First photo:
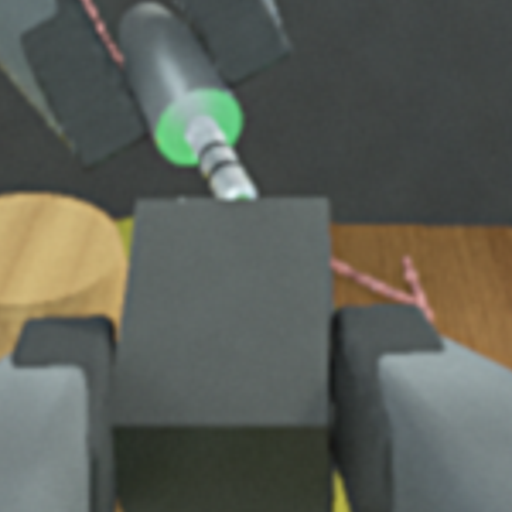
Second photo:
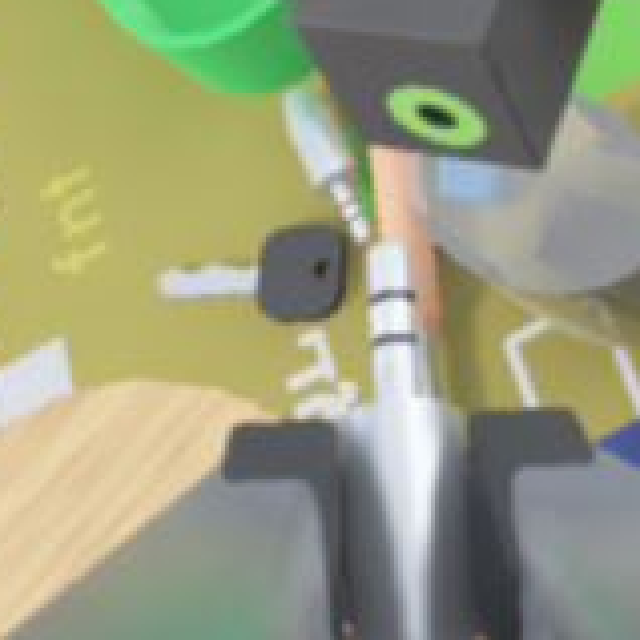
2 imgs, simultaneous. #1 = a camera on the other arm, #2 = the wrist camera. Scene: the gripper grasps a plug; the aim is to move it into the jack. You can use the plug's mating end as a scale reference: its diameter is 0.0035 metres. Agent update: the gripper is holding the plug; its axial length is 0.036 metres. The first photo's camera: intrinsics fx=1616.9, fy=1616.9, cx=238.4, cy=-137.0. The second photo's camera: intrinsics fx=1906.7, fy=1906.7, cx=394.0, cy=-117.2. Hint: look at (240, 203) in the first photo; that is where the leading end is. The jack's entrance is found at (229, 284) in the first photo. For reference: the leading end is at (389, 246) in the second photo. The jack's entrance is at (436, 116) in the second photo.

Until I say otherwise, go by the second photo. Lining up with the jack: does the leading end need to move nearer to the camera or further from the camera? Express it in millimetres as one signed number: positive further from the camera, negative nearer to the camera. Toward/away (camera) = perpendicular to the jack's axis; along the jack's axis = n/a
-1.3
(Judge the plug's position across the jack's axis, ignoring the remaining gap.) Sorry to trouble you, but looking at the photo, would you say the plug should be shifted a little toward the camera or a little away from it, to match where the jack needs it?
toward
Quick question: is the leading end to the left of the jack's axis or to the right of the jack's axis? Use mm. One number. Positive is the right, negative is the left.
0.2
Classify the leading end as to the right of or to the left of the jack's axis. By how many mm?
right, 0.2 mm
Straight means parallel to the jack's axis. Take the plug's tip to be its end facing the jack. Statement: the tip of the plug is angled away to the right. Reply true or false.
false
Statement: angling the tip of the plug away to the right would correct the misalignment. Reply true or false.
true
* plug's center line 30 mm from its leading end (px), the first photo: (158, 52)
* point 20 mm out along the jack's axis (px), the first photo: (240, 134)
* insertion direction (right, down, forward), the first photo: [-0.05, 0.56, -0.83]
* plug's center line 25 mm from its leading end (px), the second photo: (410, 572)
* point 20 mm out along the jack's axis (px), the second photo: (351, 336)
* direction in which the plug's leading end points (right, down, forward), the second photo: [-0.06, -0.81, 0.58]
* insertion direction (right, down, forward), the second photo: [0.33, -0.77, 0.55]
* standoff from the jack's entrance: 11.5 mm
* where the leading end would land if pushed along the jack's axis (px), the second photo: (437, 124)
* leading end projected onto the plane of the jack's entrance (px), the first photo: (234, 294)
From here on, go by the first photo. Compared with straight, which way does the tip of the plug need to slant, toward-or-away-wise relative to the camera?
Away from the camera
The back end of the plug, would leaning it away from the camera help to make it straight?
No
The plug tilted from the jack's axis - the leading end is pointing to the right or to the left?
right
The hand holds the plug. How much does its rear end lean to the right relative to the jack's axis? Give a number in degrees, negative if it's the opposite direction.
-21
